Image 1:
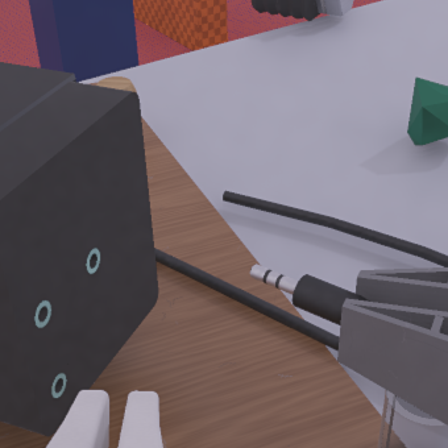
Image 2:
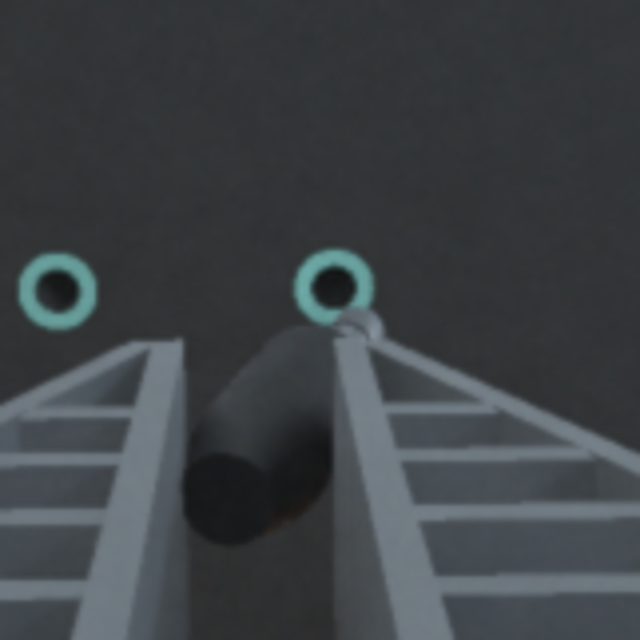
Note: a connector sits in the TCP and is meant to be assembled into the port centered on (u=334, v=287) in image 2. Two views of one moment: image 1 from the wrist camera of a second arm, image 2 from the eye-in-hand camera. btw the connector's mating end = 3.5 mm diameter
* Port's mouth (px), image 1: (93, 260)
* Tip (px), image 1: (252, 270)
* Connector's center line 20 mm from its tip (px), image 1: (323, 299)
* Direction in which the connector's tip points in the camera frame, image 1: [-0.80, -0.38, 0.46]
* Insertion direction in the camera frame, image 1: [-0.92, -0.24, 0.30]
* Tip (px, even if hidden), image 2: (359, 330)
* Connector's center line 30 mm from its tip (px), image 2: (250, 469)
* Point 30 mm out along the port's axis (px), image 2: (348, 387)
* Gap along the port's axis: 45.4 mm
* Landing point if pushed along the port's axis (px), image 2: (335, 189)
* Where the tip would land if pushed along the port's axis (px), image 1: (89, 232)

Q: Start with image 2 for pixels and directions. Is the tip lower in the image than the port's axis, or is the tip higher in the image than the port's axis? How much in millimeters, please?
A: Higher, 8.7 mm

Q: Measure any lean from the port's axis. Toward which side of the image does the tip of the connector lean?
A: Right

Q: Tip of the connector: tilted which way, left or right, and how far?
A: 14.1° to the right

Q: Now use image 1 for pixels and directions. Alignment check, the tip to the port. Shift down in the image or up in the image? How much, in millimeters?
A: Down, 6.8 mm

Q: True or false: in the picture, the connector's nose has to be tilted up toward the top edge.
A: False
